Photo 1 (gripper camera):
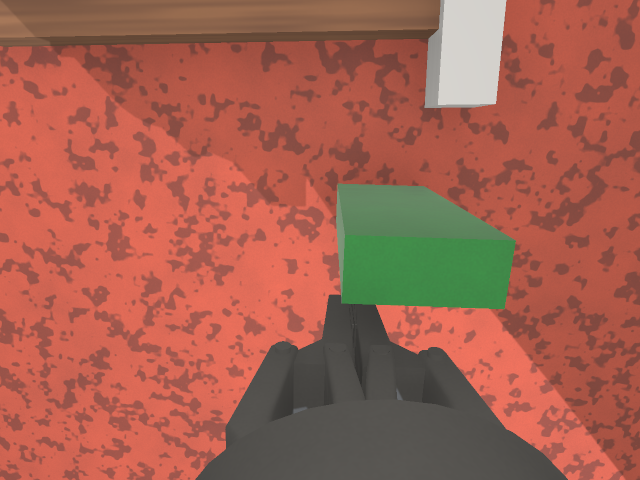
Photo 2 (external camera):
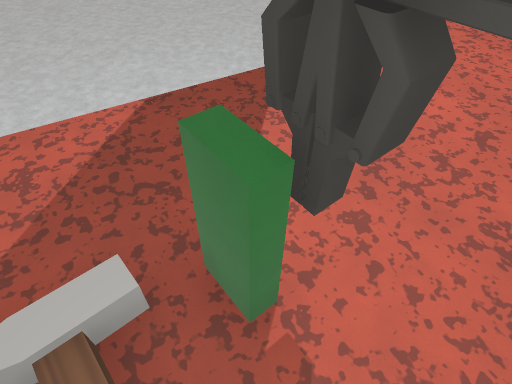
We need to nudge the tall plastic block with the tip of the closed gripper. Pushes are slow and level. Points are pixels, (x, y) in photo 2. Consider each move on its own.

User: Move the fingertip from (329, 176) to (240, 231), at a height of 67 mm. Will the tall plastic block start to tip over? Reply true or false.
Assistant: true

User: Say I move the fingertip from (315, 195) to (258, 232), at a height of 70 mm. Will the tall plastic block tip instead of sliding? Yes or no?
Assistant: Yes
